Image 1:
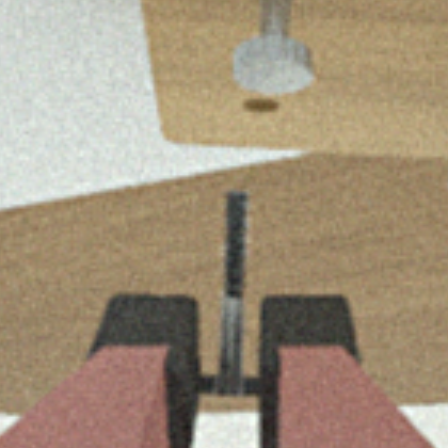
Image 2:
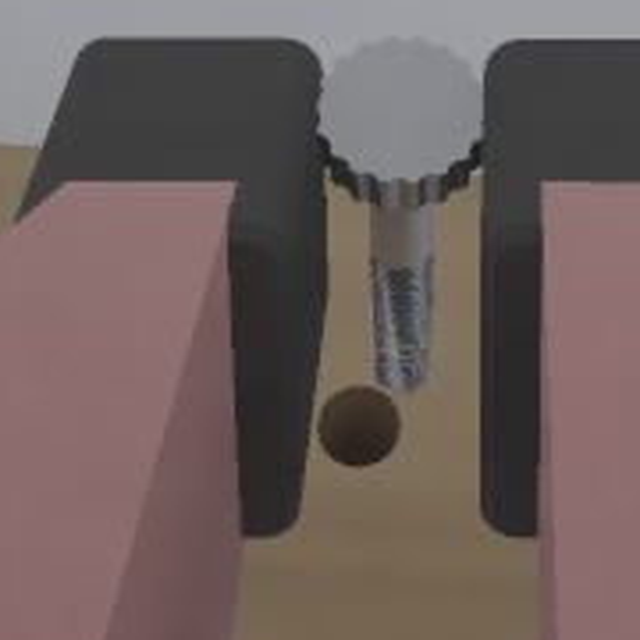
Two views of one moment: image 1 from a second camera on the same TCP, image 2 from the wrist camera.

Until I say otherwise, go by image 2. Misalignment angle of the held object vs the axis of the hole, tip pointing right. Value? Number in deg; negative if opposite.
-1
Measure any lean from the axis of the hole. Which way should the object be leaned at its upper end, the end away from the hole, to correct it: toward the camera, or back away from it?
Toward the camera
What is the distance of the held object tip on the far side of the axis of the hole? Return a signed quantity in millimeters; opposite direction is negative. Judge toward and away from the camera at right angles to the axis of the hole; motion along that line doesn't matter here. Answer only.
-0.8
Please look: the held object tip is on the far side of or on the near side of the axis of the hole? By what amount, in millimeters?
near side, 0.8 mm
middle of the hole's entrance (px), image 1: x=261, y=105
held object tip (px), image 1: x=237, y=191
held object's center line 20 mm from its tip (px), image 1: x=230, y=360
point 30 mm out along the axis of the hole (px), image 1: x=253, y=349
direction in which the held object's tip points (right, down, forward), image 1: [0.03, -0.99, 0.11]
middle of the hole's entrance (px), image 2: x=358, y=426
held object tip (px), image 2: x=401, y=367
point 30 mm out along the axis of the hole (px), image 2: x=338, y=209
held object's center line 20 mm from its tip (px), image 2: x=401, y=157
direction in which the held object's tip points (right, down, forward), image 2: [-0.05, 0.60, 0.80]
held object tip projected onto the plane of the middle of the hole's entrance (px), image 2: x=404, y=437
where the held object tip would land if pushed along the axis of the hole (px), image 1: x=240, y=103
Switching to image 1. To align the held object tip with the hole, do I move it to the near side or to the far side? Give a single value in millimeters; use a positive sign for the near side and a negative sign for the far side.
-0.5
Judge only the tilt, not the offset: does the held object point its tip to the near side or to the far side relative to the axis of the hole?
near side
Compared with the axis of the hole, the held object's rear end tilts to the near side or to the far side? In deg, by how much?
far side, 7 degrees
